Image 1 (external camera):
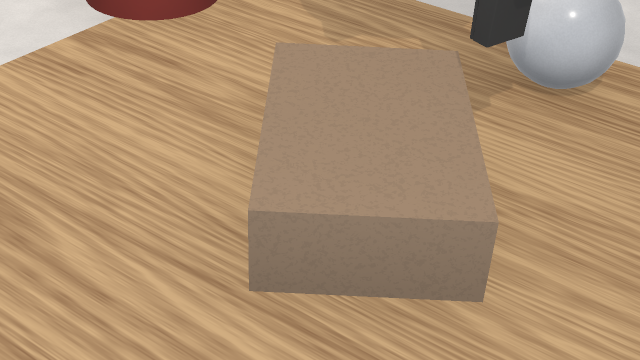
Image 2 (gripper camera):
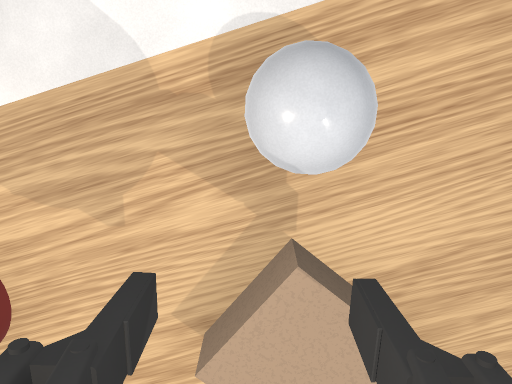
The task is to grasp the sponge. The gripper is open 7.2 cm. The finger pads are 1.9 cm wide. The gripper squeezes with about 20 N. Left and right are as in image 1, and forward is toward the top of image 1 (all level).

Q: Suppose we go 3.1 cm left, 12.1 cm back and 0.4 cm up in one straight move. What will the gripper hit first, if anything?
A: Nothing
